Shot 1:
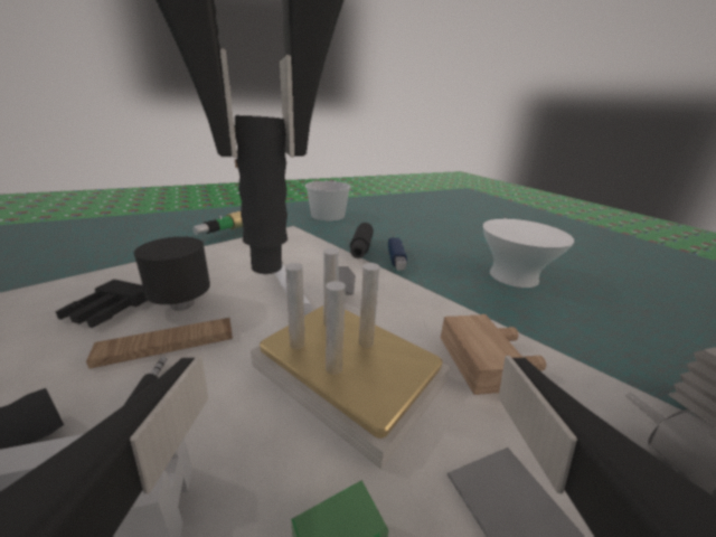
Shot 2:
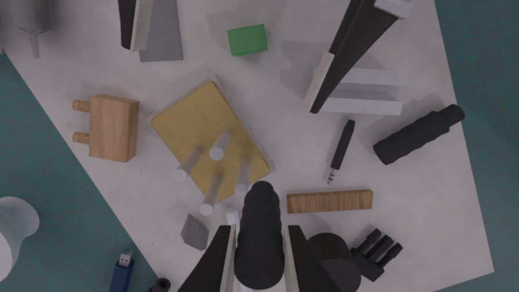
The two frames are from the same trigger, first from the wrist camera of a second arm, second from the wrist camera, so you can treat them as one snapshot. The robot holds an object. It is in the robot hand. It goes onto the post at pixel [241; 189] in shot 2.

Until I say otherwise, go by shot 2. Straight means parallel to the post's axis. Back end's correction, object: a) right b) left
a
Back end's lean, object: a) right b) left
b
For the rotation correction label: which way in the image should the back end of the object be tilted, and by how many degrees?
Right, 2°
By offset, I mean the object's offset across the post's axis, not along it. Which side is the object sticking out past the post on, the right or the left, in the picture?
right
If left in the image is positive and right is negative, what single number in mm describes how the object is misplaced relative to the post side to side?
-11.7 mm
